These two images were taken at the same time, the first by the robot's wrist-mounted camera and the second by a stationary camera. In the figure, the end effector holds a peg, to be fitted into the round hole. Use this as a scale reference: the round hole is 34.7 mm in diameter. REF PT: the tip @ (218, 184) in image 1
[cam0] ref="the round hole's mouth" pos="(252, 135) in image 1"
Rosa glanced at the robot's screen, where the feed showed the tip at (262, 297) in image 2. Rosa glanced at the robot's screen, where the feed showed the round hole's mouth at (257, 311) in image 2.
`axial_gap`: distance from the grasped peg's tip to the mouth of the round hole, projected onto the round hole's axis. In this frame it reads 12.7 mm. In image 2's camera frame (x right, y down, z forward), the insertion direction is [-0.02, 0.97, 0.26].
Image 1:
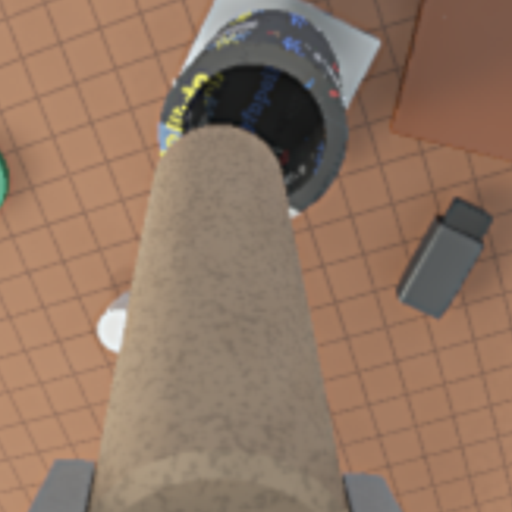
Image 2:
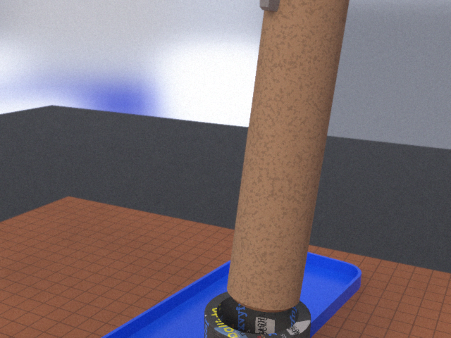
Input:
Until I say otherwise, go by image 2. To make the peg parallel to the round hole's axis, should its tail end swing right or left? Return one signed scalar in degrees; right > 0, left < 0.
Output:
-6
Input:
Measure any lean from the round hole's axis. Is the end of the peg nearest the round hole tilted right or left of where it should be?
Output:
left
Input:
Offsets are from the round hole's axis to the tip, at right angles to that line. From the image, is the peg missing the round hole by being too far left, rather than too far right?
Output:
No
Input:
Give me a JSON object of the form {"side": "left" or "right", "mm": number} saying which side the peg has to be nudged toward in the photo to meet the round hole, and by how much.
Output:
{"side": "left", "mm": 1.8}
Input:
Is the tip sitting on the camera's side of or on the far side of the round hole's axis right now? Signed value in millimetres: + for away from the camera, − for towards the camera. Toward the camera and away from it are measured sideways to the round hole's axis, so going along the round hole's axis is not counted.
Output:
-10.9
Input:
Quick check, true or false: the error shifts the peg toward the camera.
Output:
True
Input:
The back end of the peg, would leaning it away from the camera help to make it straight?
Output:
No
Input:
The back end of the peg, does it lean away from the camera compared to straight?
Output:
Yes
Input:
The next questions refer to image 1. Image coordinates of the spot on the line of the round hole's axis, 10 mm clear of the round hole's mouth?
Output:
(249, 145)
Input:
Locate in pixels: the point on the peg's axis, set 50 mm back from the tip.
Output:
(218, 278)
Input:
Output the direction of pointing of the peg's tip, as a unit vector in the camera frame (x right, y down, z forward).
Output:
[-0.01, -0.41, 0.91]
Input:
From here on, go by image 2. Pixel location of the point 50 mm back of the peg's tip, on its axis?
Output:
(280, 175)
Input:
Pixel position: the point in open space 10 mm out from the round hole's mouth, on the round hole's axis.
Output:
(258, 290)
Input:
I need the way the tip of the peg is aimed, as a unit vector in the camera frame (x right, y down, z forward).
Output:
[-0.12, 0.97, 0.22]
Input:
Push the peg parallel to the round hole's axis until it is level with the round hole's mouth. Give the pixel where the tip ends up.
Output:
(261, 325)
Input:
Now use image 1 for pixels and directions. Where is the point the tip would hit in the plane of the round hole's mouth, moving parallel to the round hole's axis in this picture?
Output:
(223, 169)
